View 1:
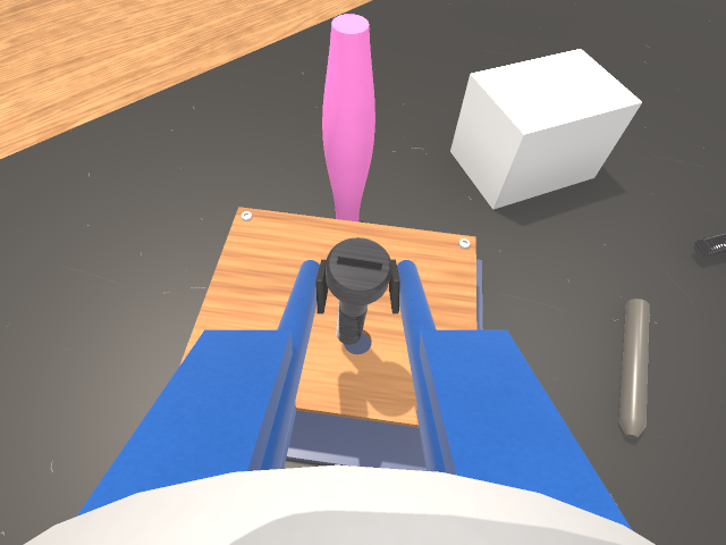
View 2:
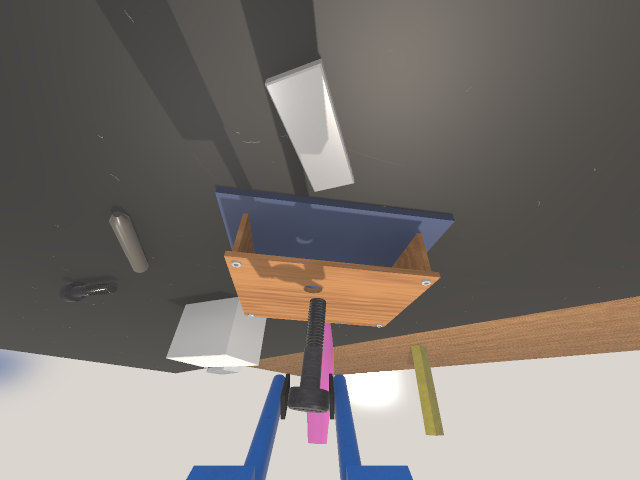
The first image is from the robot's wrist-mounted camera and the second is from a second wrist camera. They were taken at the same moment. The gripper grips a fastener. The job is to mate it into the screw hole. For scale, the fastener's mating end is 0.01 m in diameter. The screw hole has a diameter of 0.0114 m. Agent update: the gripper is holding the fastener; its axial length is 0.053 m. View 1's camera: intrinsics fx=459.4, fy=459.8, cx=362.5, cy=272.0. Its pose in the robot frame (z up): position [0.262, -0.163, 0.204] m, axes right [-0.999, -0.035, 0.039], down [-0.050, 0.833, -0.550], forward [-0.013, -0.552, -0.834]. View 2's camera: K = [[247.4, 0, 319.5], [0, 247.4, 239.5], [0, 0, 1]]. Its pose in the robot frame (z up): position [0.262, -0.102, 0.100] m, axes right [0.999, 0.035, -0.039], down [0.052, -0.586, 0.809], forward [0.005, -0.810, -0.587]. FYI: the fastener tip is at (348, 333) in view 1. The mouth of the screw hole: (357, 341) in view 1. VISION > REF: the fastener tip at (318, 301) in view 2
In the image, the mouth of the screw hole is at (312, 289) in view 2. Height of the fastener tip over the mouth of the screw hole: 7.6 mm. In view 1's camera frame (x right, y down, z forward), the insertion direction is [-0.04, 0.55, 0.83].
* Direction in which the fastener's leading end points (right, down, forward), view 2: [0.08, -0.76, 0.64]
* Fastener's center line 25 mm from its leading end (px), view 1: (353, 305)
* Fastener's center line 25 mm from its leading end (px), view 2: (313, 345)
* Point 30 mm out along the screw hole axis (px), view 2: (309, 341)

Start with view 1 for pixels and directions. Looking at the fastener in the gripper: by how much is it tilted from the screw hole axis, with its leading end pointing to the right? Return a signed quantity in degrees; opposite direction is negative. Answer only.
-2.7

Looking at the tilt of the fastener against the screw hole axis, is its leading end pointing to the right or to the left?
Left
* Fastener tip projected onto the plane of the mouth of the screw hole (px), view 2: (318, 289)

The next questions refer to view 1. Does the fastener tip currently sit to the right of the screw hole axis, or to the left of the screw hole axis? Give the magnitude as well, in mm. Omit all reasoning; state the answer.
3.5 mm left
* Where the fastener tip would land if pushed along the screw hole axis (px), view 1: (348, 341)

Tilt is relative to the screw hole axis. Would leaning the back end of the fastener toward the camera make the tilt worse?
Yes
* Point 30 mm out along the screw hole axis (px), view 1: (360, 303)
